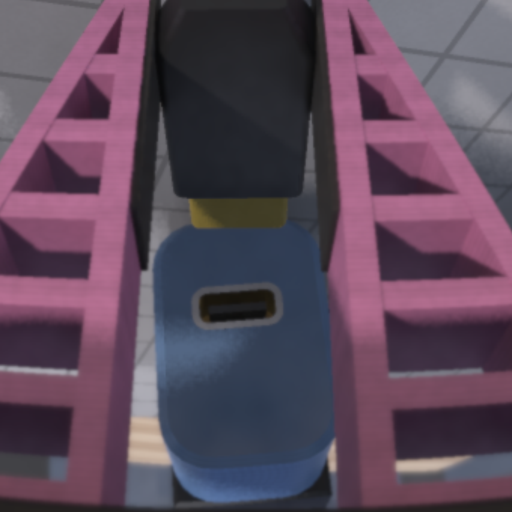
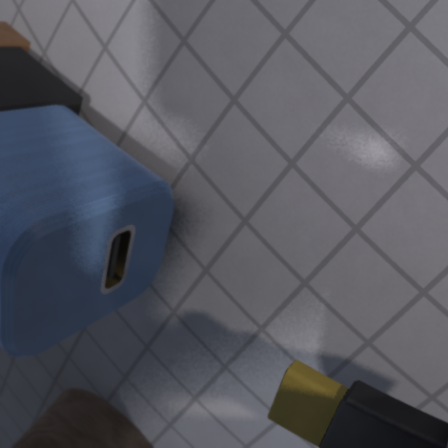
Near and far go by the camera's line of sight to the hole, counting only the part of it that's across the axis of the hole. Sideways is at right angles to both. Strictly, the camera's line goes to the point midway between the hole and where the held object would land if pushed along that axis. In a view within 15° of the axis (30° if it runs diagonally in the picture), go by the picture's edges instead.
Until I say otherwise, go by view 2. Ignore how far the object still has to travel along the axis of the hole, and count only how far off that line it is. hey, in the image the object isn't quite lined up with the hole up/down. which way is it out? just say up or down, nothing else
down
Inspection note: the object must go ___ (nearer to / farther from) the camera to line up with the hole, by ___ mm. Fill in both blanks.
Farther from, 2.0 mm
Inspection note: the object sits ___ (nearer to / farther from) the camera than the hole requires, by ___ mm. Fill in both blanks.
Nearer to, 2.0 mm
